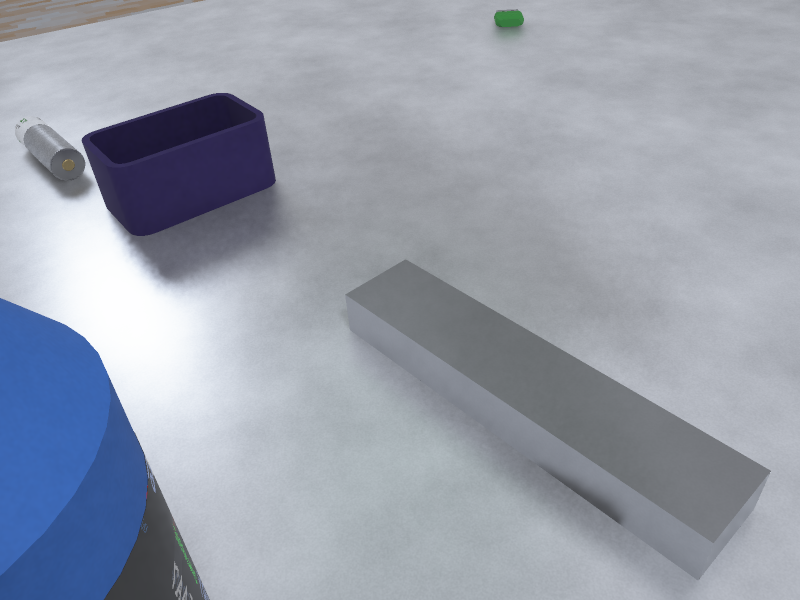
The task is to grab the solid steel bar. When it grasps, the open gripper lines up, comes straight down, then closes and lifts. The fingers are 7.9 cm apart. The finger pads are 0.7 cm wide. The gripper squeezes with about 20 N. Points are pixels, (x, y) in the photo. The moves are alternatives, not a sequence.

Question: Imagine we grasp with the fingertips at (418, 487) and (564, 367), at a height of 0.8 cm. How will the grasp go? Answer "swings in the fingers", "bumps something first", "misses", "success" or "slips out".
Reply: success

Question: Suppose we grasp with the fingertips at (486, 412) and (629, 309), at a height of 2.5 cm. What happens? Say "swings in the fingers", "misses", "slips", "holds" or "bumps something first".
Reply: misses

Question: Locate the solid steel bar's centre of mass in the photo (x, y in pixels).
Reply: (522, 387)

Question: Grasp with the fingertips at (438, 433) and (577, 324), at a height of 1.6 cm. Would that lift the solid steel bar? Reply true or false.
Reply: true

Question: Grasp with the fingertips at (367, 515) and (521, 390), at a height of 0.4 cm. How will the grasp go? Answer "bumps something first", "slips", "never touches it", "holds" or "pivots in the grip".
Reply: bumps something first

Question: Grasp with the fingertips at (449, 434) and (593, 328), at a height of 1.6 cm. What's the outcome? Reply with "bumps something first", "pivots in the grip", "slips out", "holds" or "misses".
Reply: holds

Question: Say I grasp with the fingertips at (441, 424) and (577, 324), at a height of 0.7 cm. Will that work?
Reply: Yes.

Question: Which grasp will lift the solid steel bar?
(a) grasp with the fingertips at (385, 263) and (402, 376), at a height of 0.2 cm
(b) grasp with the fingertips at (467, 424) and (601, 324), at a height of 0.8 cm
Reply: (b)

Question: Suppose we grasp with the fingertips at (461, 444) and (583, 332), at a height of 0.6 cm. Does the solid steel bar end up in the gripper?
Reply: Yes
